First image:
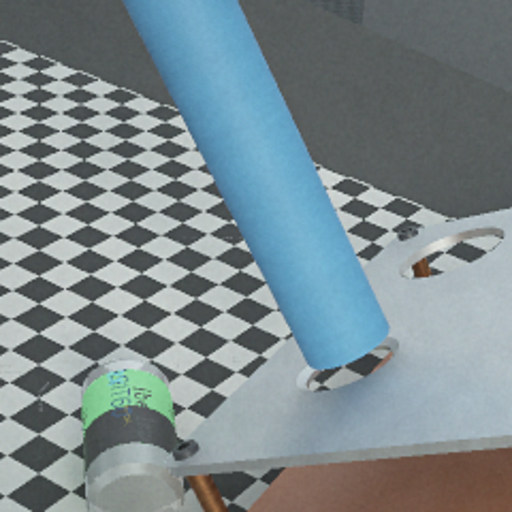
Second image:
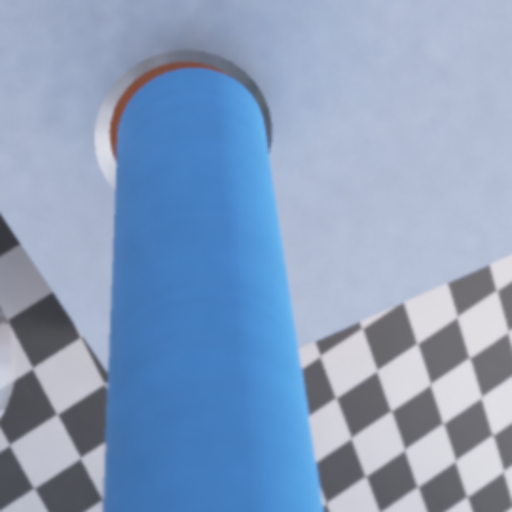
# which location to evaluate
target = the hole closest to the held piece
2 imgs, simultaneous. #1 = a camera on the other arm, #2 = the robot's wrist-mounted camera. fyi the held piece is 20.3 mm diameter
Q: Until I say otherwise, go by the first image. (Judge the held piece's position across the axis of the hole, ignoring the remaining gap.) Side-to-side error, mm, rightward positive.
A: 2 mm
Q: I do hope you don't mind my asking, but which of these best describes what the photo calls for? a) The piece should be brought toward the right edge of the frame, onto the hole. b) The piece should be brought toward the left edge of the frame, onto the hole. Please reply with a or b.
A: b
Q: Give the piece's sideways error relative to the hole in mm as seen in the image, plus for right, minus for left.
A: +2 mm
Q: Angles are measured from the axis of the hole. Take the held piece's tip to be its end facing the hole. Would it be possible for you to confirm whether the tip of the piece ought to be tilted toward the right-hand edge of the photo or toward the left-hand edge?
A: It ought to be tilted toward the left-hand edge.
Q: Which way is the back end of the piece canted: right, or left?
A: It's canted left.
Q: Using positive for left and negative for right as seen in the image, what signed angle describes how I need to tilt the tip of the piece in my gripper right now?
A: 3.0°
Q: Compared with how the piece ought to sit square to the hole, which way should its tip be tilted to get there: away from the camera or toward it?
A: Toward it
